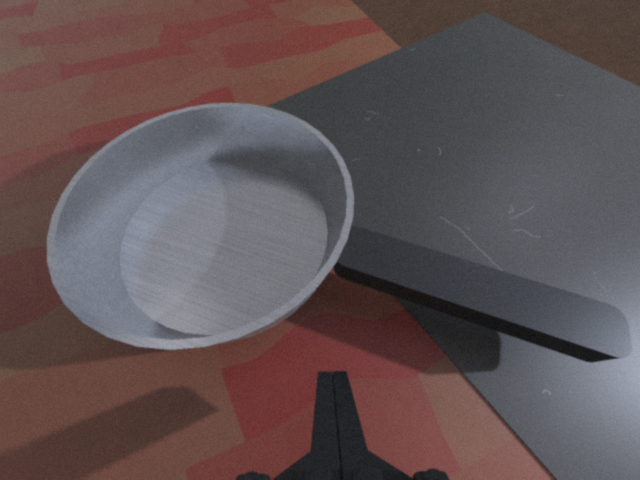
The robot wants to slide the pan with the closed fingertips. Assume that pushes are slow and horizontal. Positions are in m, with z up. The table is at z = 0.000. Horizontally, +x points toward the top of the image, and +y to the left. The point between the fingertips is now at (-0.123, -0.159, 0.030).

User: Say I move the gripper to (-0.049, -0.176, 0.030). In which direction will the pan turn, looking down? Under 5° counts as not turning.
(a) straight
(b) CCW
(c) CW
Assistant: b
